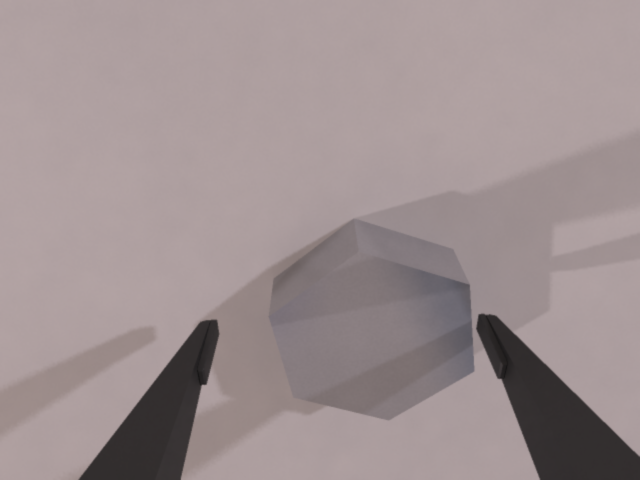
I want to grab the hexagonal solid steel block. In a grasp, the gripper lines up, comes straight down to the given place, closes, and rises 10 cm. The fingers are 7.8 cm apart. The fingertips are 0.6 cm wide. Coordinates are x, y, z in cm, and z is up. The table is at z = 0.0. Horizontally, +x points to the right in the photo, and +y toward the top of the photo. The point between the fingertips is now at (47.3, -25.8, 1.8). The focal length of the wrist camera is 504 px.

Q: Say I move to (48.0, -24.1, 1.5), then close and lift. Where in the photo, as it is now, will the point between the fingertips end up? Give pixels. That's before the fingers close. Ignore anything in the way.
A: (372, 270)

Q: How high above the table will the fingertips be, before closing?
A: 1.5 cm

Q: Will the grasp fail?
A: Yes.

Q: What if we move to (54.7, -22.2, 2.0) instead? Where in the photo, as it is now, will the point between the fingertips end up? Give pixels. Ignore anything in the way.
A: (633, 217)

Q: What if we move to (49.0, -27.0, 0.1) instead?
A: (393, 319)
